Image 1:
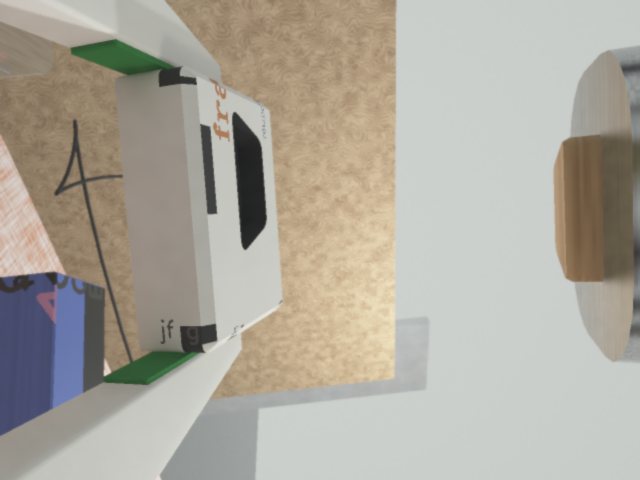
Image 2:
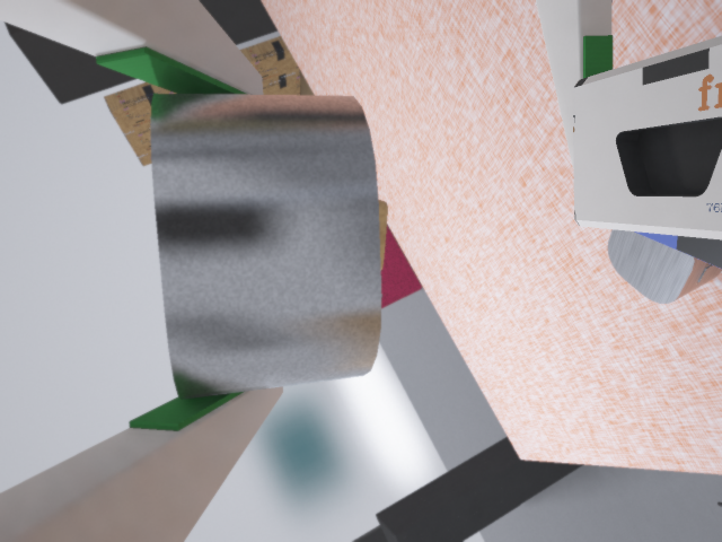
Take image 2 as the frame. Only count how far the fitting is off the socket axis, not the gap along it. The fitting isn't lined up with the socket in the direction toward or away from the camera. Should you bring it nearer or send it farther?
Nearer
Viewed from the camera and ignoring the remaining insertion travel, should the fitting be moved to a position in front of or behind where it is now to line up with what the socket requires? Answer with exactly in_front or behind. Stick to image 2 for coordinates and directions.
in_front
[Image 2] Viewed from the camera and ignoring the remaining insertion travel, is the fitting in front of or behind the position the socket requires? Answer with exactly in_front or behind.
behind
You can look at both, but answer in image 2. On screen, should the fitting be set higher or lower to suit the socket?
higher
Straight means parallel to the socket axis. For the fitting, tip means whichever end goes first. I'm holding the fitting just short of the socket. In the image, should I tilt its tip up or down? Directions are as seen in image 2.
Up
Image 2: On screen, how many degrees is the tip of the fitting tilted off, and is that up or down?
2.8°, down
